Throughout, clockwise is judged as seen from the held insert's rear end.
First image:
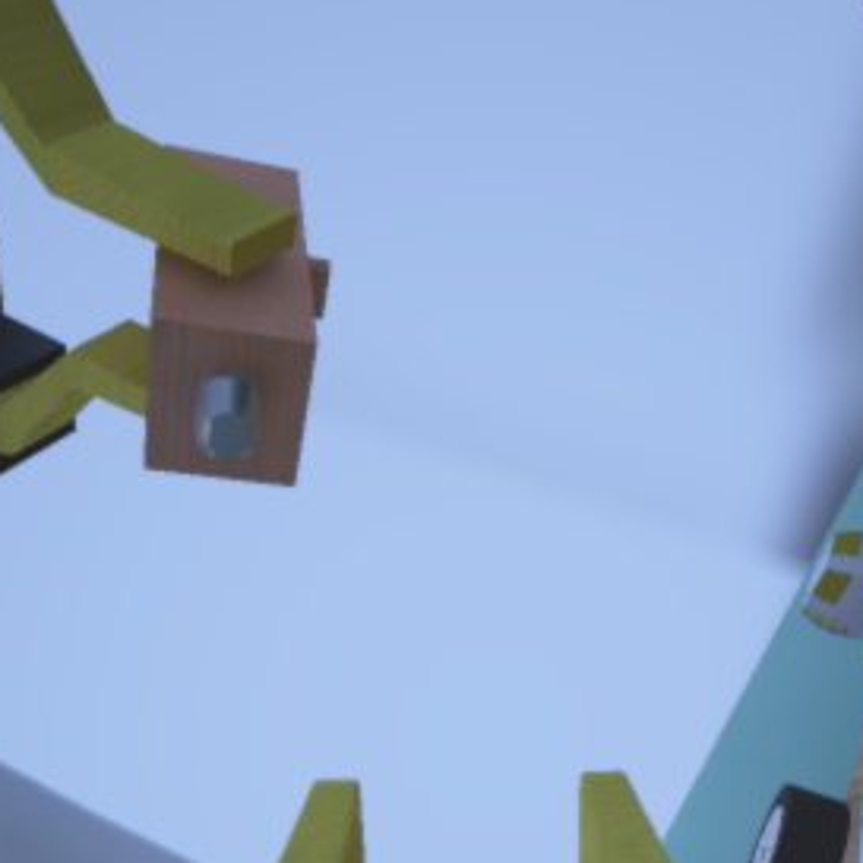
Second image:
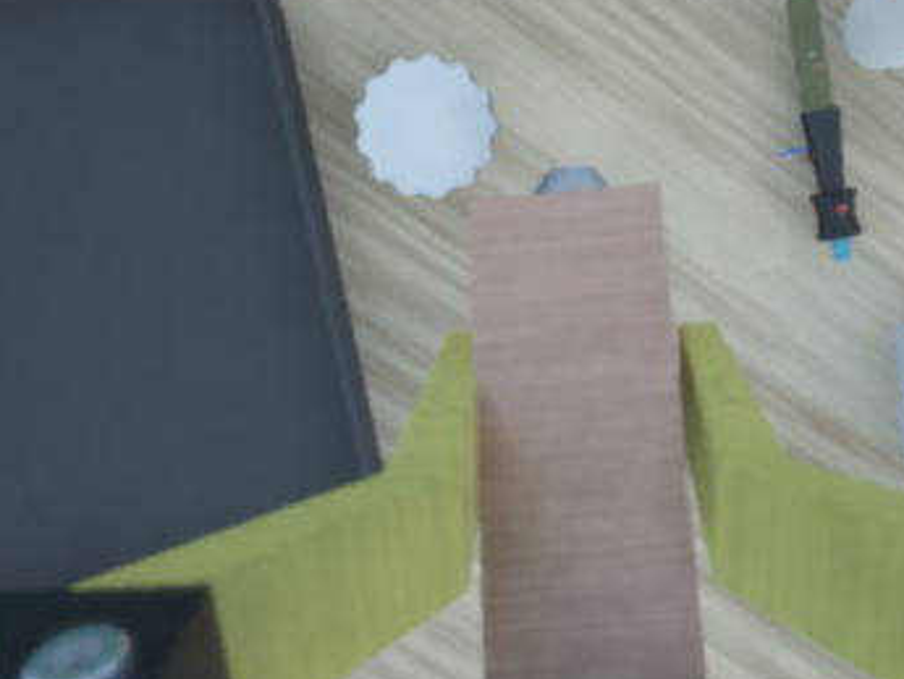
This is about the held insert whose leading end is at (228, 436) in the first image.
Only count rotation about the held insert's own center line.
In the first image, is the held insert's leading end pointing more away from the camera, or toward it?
Toward
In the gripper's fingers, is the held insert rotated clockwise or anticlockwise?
Anticlockwise
